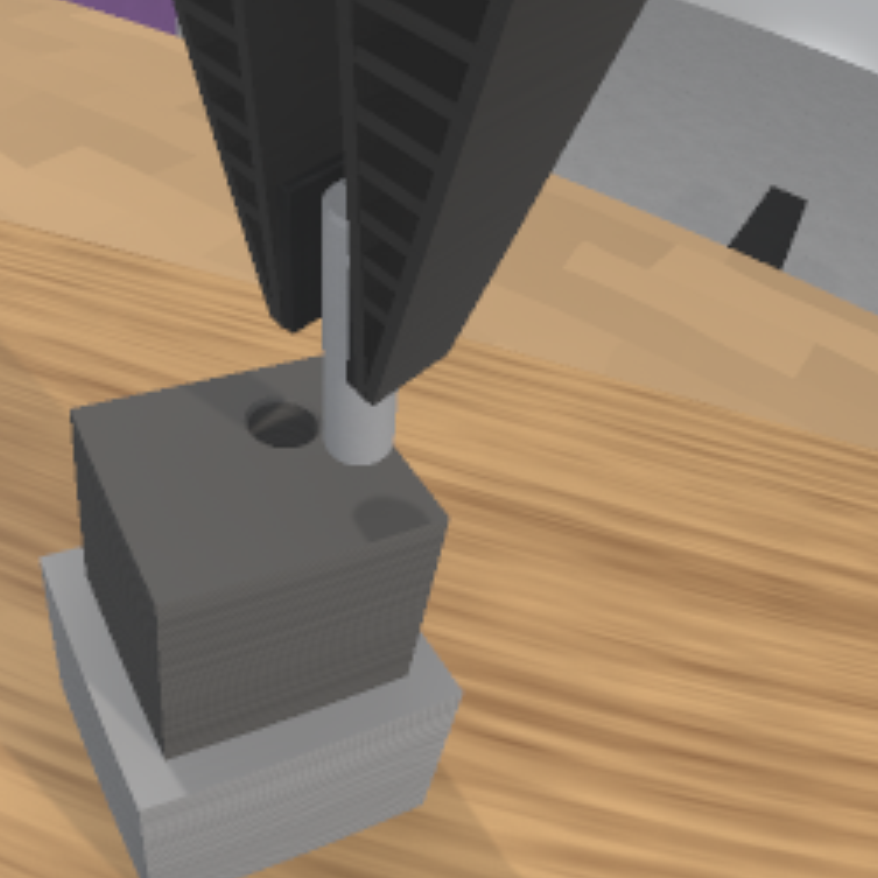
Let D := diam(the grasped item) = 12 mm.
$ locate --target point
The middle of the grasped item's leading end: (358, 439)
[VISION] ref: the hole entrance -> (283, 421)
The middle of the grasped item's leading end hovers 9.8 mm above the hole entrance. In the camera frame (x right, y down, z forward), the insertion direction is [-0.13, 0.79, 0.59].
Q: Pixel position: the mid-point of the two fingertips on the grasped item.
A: (357, 335)

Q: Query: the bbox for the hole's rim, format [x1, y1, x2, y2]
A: [248, 399, 319, 445]

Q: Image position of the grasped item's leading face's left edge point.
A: (328, 437)

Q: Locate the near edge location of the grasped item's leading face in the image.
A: (357, 464)

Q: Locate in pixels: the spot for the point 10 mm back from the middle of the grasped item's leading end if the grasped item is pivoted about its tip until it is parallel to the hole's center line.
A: (366, 394)

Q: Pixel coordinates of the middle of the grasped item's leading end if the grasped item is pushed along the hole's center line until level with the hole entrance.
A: (352, 481)

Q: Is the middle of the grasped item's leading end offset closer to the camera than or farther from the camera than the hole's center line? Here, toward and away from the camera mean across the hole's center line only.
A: closer

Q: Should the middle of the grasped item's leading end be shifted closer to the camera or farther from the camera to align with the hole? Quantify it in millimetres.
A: 13.8 mm farther

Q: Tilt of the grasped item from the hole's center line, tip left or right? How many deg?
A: 5.0° right
